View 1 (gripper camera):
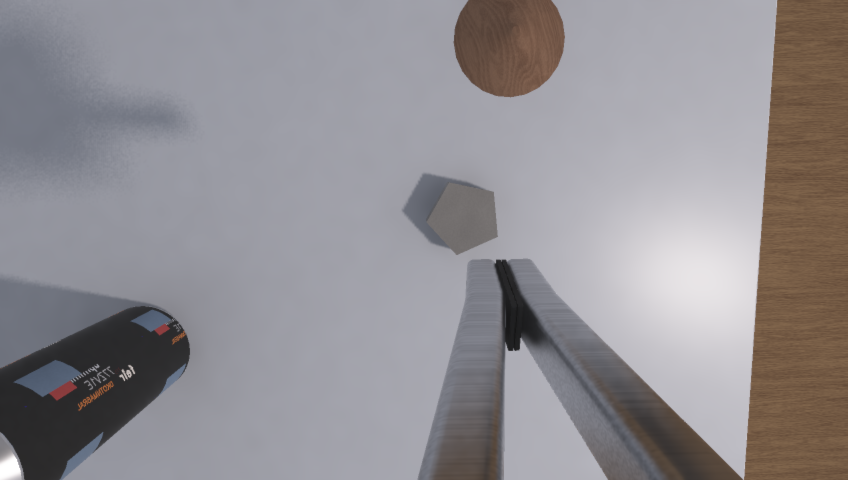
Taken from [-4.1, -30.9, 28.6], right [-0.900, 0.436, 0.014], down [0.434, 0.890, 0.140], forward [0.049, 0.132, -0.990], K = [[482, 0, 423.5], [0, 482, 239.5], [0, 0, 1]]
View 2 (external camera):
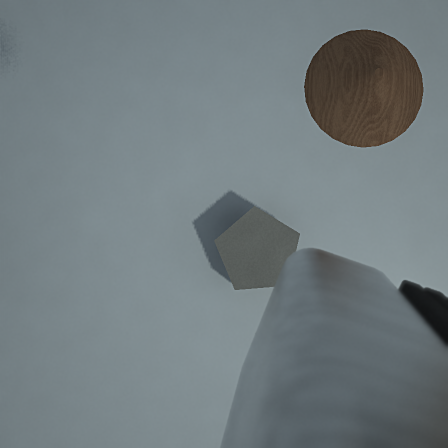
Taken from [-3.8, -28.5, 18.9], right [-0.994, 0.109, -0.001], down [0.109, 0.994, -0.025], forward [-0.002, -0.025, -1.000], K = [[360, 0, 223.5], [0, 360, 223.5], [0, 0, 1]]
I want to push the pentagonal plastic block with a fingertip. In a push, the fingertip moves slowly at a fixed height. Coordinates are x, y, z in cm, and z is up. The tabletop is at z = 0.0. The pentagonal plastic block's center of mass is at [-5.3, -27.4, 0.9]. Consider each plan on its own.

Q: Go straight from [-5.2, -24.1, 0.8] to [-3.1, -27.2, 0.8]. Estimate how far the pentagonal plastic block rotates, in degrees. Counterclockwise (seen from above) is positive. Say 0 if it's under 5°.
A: -44

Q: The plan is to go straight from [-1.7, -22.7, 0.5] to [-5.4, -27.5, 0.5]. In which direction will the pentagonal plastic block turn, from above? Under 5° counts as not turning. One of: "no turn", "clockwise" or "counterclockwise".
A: no turn

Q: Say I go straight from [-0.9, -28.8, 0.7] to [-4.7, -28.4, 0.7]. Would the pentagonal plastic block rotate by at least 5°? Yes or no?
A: Yes
